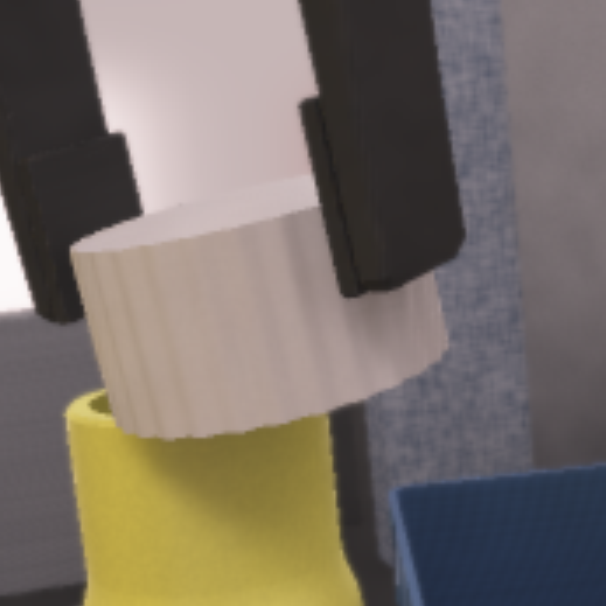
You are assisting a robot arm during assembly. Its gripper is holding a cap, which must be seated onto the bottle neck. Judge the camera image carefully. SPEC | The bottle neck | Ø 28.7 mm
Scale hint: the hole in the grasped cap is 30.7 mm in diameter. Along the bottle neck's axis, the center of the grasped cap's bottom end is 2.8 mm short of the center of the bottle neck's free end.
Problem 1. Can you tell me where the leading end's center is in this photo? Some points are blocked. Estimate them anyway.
(280, 378)

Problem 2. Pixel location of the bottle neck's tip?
(194, 392)

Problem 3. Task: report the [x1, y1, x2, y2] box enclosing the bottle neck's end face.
[70, 369, 318, 421]

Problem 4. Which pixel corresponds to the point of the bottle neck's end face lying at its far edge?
(195, 372)

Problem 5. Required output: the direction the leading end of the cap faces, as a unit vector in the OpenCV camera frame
[0.20, 0.95, 0.22]

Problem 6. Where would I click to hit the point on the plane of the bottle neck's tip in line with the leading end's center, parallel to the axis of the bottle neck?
(283, 404)

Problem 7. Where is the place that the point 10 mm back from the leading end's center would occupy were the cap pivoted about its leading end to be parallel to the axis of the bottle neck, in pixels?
(271, 279)

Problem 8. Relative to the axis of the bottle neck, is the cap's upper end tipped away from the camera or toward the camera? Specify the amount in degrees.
3.2° toward

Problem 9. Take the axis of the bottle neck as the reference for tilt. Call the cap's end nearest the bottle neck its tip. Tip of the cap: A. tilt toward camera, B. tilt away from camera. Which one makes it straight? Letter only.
A

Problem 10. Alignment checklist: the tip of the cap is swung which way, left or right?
right

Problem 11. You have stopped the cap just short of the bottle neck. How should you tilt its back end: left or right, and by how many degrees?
Right, 8.1°

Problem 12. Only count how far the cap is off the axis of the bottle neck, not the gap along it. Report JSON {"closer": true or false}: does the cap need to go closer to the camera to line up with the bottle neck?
{"closer": false}

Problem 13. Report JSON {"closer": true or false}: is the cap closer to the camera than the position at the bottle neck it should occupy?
{"closer": true}

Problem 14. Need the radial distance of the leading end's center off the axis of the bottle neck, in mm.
15.0
